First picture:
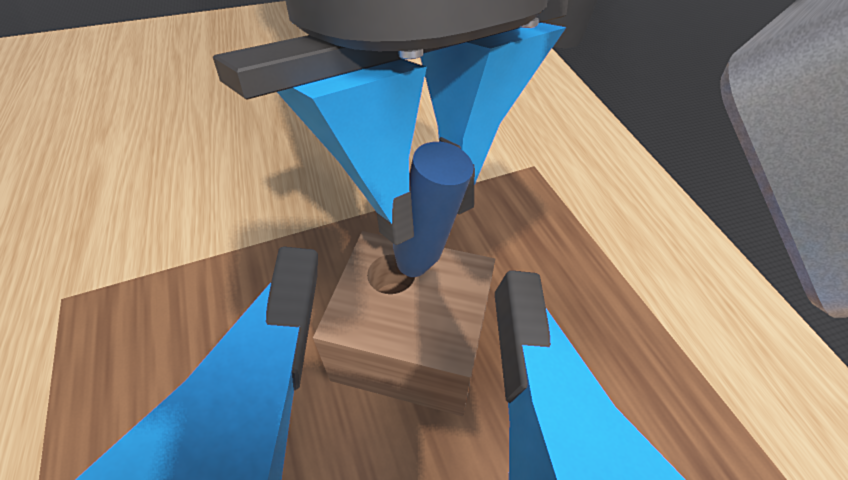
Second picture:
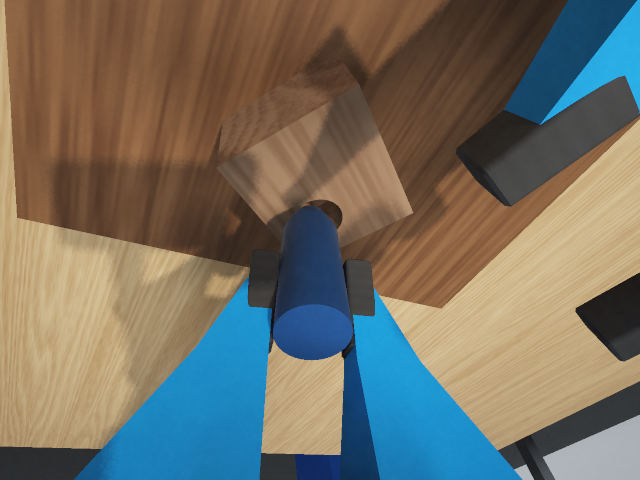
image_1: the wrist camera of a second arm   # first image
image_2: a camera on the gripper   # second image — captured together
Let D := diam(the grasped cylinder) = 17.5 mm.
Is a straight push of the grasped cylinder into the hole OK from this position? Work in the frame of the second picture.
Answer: No. Tilt the grasped cylinder's back end 5° to the right and 10° further from the camera, pivoting on its tip. Move the grasped cylinder 3 mm to the right and 8 mm further from the camera. Then push it straight in.
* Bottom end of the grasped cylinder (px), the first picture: (412, 264)
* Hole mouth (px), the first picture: (391, 273)
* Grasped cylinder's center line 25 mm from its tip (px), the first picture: (425, 220)
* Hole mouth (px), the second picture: (318, 220)
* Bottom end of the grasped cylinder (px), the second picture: (309, 220)
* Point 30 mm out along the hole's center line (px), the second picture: (332, 279)
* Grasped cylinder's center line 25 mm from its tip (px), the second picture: (310, 263)
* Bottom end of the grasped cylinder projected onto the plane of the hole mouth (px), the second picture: (306, 205)
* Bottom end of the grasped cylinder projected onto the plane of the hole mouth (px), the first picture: (412, 277)
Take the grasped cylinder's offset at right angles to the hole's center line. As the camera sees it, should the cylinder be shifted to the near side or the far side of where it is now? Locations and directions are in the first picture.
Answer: the far side
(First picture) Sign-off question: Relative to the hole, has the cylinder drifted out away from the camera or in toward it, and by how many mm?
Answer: In toward the camera, 2 mm
